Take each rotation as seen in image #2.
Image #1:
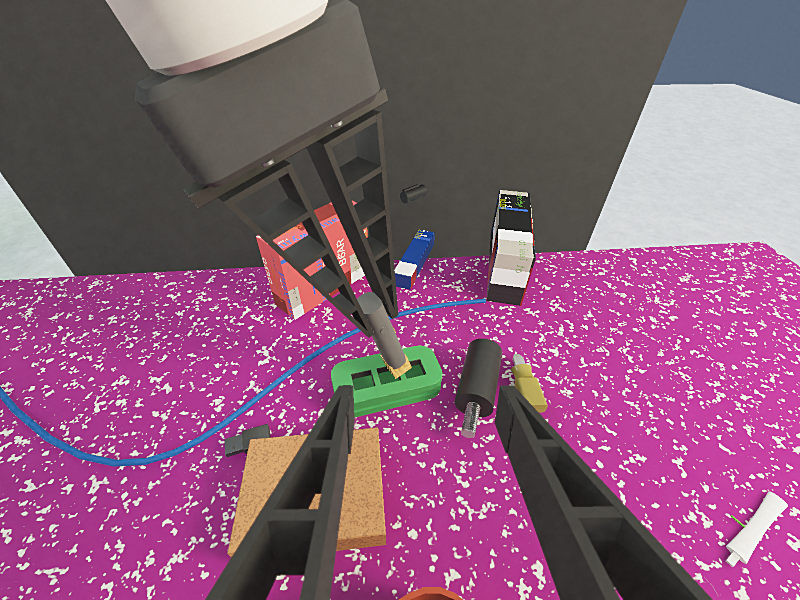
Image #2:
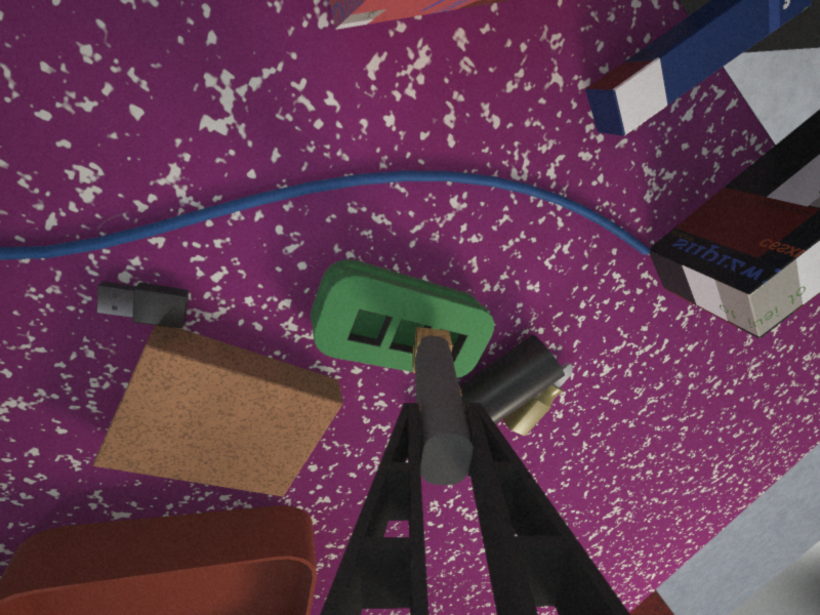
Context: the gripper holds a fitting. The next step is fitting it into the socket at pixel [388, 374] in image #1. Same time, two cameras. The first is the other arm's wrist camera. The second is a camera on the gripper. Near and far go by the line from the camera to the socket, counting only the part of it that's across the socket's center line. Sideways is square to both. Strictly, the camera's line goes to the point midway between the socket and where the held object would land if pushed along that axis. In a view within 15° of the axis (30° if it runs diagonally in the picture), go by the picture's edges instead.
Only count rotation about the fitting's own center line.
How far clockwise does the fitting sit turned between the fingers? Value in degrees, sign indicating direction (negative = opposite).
6
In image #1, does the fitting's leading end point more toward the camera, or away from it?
away
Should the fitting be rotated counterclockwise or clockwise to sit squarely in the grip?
counterclockwise
